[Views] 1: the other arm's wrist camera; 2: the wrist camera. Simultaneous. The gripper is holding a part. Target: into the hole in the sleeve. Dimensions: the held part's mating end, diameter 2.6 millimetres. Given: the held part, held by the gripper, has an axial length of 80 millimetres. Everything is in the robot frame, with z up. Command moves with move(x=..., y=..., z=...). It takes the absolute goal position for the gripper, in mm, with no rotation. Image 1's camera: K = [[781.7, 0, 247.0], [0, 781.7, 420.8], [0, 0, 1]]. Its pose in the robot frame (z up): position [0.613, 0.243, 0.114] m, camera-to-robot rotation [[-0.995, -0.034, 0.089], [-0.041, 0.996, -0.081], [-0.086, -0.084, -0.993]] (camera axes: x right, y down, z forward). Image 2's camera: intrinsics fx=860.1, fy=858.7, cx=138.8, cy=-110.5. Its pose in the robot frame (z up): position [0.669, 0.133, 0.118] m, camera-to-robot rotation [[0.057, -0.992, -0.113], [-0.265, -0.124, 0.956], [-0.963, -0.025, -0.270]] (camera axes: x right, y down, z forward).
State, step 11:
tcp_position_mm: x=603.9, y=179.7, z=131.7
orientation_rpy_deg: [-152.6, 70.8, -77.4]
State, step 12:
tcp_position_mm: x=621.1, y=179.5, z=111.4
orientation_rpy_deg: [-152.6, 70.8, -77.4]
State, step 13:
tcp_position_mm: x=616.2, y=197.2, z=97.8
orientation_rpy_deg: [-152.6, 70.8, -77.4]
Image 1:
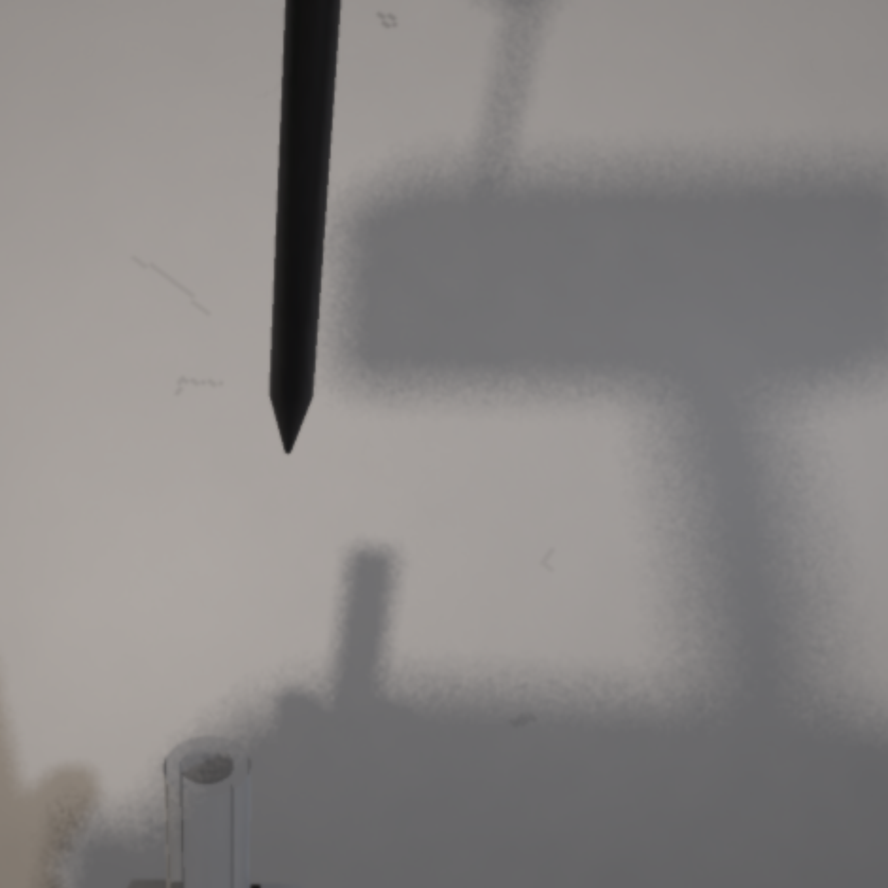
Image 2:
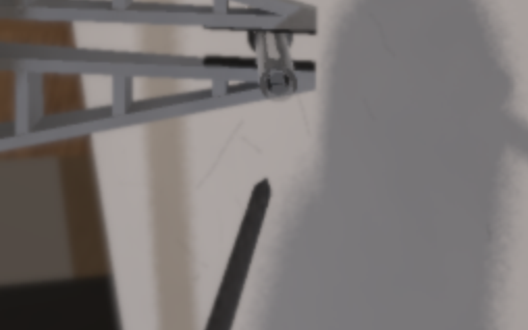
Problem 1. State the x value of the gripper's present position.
616.2 mm
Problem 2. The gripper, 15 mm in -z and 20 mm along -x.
move(x=596.2, y=197.2, z=82.8)
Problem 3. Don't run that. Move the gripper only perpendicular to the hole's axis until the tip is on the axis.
move(x=621.8, y=196.2, z=95.2)
